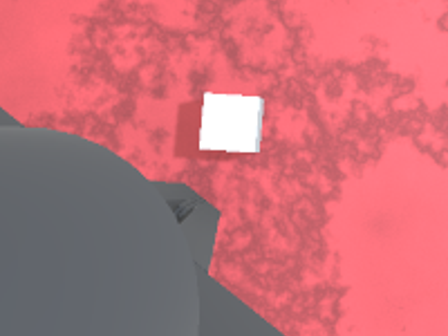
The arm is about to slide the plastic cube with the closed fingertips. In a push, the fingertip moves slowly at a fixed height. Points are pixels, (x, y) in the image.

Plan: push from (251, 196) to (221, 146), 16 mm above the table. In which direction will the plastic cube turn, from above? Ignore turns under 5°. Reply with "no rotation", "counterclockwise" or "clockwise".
clockwise
